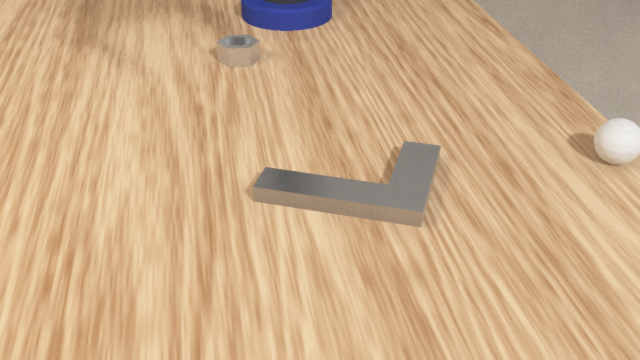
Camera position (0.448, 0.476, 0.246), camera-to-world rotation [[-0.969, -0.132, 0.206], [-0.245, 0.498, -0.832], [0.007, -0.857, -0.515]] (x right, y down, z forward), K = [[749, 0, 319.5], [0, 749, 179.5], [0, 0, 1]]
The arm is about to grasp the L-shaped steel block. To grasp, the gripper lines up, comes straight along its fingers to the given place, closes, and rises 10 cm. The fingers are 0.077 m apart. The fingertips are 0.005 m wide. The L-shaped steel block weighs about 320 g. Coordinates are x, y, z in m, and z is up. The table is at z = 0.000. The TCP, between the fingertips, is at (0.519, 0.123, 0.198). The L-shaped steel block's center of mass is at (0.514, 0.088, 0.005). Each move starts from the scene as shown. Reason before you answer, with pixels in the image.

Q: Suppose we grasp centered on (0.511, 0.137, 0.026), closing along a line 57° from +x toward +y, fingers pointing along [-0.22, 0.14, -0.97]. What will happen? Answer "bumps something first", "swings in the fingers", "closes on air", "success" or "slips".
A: Open fingertips: (305, 225) and (406, 175)
Their height above the table: 0.026 m
Way in: clear.
Between the pads: nothing. They close 0.016 m short of it.
Answer: closes on air

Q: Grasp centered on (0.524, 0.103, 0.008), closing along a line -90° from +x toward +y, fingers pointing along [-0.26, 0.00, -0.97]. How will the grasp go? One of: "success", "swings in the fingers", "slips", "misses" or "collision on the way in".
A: Open fingertips: (333, 228) and (360, 162)
Their height above the table: 0.008 m
Way in: clear.
The fingers overlap it by 0.004 m from their tips.
Width at the pads: 0.024 m
Once gripped, the pads press on it head-on.
Weight: about 320 g
Center of mass: (368, 186)
The pads can hold that.
Answer: success

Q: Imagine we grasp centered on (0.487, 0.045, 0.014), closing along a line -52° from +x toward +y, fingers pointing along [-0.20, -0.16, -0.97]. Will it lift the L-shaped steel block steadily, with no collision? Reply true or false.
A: Open fingertips: (393, 121) and (454, 174)
Their height above the table: 0.014 m
Way in: clear.
Between the pads: nothing. They close 0.003 m short of it.
Answer: false

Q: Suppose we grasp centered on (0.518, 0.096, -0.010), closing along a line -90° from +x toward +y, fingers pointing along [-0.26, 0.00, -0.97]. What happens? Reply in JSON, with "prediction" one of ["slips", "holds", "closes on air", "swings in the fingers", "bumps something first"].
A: Open fingertips: (346, 249) and (370, 182)
Their height above the table: -0.010 m
Way in: a finger hits the table at (336, 236).
Answer: {"prediction": "bumps something first"}
